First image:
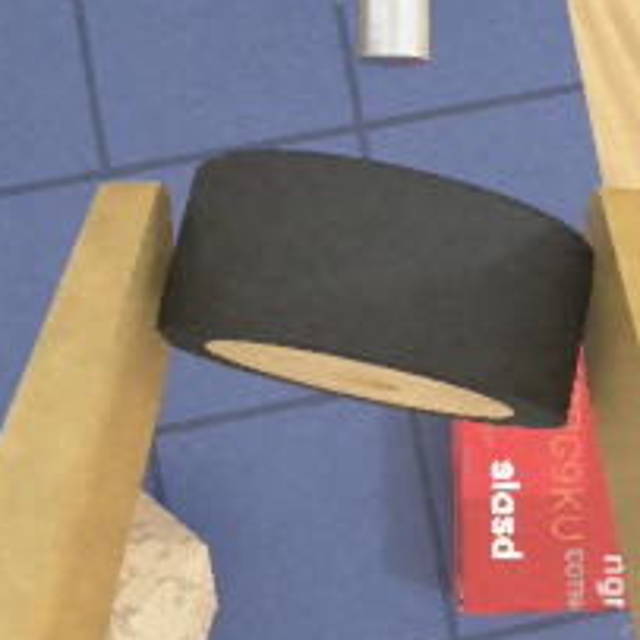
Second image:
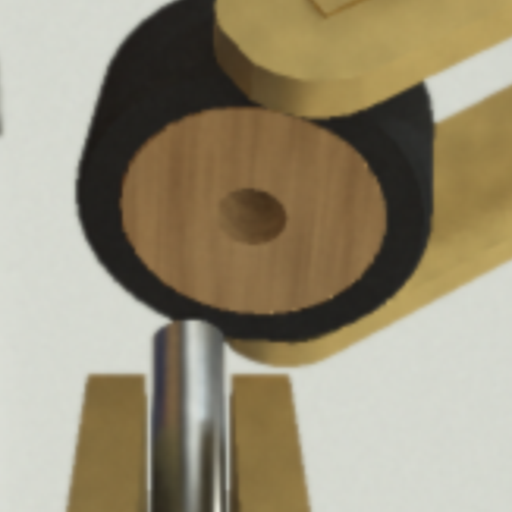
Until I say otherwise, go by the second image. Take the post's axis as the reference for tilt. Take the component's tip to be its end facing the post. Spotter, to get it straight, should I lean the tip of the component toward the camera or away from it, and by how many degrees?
Away from the camera, 12°
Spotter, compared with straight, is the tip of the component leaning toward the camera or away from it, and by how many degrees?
Toward the camera, 12°
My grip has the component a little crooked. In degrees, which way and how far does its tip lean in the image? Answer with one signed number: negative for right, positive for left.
7°
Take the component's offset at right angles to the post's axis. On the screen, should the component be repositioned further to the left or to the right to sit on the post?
It should be repositioned further to the left.
